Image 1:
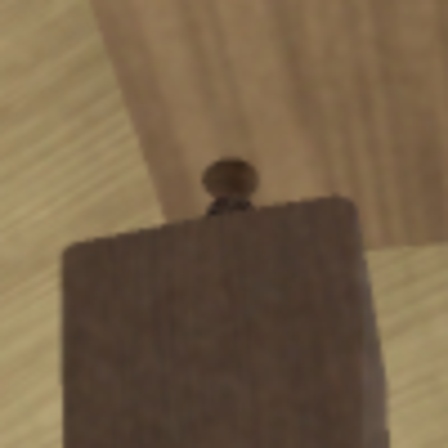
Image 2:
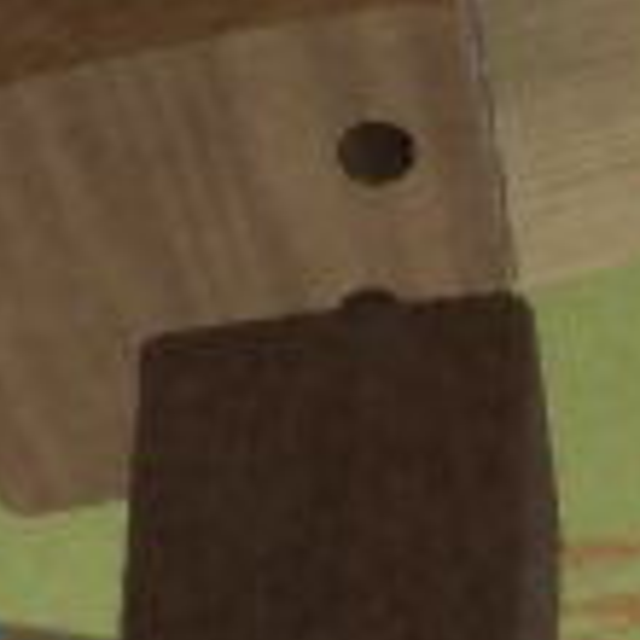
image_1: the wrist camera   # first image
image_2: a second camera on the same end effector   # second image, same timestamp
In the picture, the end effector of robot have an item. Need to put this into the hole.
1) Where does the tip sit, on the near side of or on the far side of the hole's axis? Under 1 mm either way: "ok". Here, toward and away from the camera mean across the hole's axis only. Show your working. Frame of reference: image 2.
Image 2: tip at (371,312), hole at (377,153)
Image 1: tip at (230,213), hole at (231,180)
Let g be the gap along the axis, d the offset away from image 2's camera, and s the offset to the right in image 2
s ≈ -0.7 mm
In image 2 it looks 14.1 mm out along the axis: 0.52 g + 0.85 d = 14.1
In image 1 it looks 3.9 mm out along the axis: 0.6 g - 0.8 d + 0.06 s = 3.9
Solving: g = 15.8 mm, d = 6.9 mm
Answer: Far side

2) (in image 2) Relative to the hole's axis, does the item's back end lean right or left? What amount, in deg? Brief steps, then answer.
Tip at (371,312)
30 mm back along its center line: (358,555)
If it were straight, that would be at (374,555)
The difference has a component of 16.0 px left
At about 13.6 px/mm, that's 16.0 / 13.6 = 1.2 mm
Its back end leans asin(1.2 / 30) = 2° that way, so its tip points right
Answer: 2 degrees left
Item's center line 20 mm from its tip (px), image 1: (233,331)
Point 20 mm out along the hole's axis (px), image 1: (226,281)
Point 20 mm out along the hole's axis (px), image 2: (379,277)
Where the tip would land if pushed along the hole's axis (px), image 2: (370,213)
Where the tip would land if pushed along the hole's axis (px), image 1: (233,137)

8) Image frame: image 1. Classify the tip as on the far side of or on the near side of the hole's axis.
Near side
